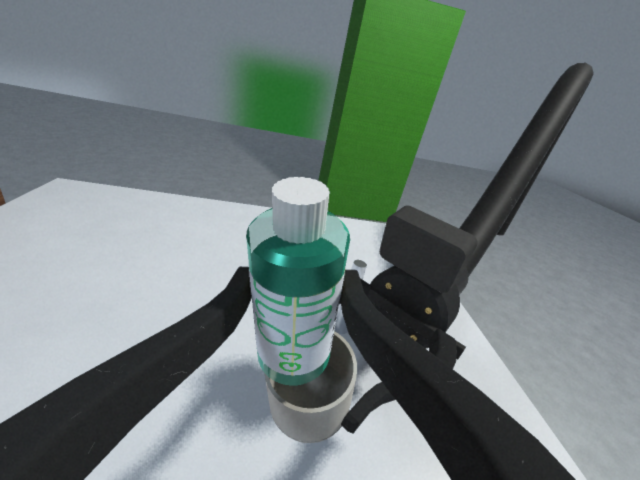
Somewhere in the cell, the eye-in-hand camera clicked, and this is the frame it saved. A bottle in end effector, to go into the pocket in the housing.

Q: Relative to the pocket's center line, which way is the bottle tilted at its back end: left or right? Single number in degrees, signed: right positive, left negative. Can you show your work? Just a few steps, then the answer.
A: Leading end at (293, 352)
50 mm back along its center line: (297, 265)
If it were straight, that would be at (290, 265)
The difference has a component of 7.2 px right
At about 3.16 px/mm, that's 7.2 / 3.16 = 2.3 mm
Its back end leans asin(2.3 / 50) = 3° that way, so its leading end points left
Final answer: 3
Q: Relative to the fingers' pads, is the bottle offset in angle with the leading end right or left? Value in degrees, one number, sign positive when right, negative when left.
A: -3
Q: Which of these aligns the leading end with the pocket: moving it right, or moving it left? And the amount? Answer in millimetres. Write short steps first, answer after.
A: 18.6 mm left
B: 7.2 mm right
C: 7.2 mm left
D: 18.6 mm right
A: Leading end at (293, 352), pocket at (310, 363)
Gap along the axis ≈ 8.6 mm
Pushed straight in, it lands at (294, 363)
Its miss has a component of 16.5 px left
Scale that way ≈ 2.28 px/mm
Offset = 16.5 / 2.28 = 7.2 mm
Final answer: B
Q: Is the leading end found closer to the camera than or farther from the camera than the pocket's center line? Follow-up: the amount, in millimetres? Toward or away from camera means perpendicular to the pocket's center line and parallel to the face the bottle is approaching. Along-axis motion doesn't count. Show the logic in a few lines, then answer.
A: Leading end at (293, 352), pocket at (310, 363)
Gap along the axis ≈ 8.6 mm
Pushed straight in, it lands at (294, 363)
Its miss has a component of 0.8 px farther from the camera
Scale that way ≈ 2.12 px/mm
Offset = 0.8 / 2.12 = 0.4 mm
Final answer: Farther, 0.4 mm
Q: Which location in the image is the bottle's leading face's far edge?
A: (294, 326)
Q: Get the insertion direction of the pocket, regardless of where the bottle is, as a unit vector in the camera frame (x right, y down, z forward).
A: [-0.03, 0.78, 0.63]
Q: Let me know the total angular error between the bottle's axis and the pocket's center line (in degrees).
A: 3°
